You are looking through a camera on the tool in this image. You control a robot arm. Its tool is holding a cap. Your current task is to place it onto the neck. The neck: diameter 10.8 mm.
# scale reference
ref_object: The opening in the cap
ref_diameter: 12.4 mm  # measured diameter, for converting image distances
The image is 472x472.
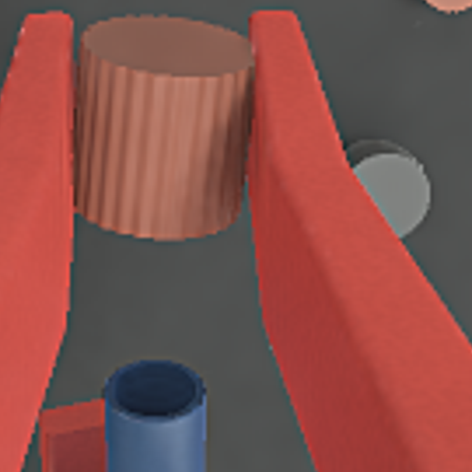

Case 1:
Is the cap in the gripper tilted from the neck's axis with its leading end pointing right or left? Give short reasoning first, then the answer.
Leading end at (154, 200)
10 mm back along its center line: (164, 107)
If it were straight, that would be at (153, 112)
The difference has a component of 10.9 px right
At about 10.36 px/mm, that's 10.9 / 10.36 = 1.1 mm
Its tail end leans asin(1.1 / 10) = 6° that way, so its leading end points left
=> Left
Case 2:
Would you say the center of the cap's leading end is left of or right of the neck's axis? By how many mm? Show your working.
Leading end at (154, 200), neck at (154, 389)
Gap along the axis ≈ 21.9 mm
Pushed straight on, it lands at (156, 372)
Its miss has a component of 1.9 px right
Scale that way ≈ 9.4 px/mm
Offset = 1.9 / 9.4 = 0.2 mm
=> 0.2 mm right
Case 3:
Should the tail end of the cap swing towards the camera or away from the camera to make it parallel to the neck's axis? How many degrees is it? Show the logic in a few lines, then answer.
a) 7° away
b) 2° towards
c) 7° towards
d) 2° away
If it were straight, the cap would be seen about 58° from end-on
It's seen about 65° from end-on
Its tail end leans 65 - 58 = 7° away from the camera, so its leading end points towards the camera
=> c
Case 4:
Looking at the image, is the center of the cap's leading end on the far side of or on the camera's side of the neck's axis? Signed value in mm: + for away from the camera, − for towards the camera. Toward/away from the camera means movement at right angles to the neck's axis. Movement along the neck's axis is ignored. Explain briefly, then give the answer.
Leading end at (154, 200), neck at (154, 389)
Gap along the axis ≈ 21.9 mm
Pushed straight on, it lands at (156, 372)
Its miss has a component of 17.1 px away from the camera
Scale that way ≈ 5.9 px/mm
Offset = 17.1 / 5.9 = 2.9 mm
=> 2.9
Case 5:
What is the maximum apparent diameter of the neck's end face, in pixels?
102
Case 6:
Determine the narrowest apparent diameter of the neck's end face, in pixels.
64
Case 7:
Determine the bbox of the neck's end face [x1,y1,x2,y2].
[103, 358, 205, 422]
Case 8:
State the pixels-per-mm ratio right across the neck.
9.5
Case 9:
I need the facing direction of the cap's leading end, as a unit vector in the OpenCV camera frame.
[-0.11, 0.93, 0.34]
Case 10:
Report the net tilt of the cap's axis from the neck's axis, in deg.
10
